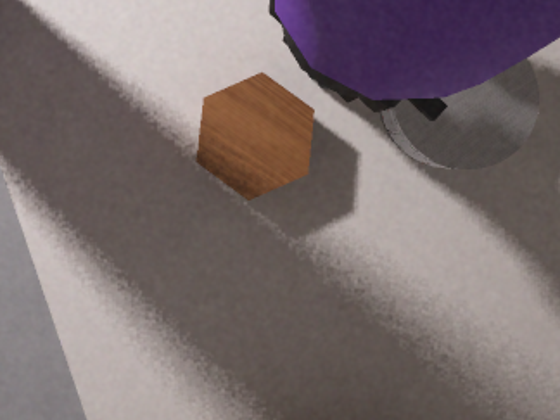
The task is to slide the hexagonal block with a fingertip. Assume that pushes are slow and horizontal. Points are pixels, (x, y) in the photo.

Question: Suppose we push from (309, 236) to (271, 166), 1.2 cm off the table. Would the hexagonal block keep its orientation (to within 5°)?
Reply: Yes.
